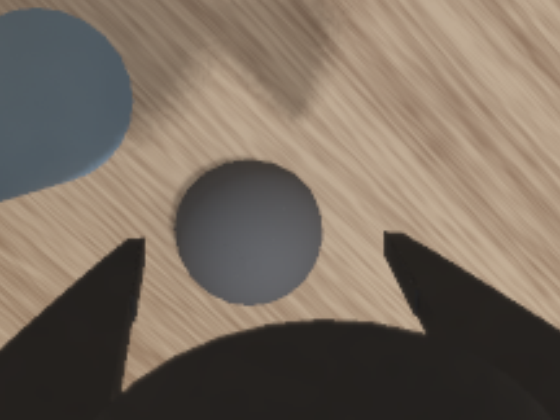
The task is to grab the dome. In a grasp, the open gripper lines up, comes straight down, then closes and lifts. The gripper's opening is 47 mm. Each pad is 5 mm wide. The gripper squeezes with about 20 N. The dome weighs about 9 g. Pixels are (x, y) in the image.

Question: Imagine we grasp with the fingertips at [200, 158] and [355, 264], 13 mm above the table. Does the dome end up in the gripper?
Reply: No.
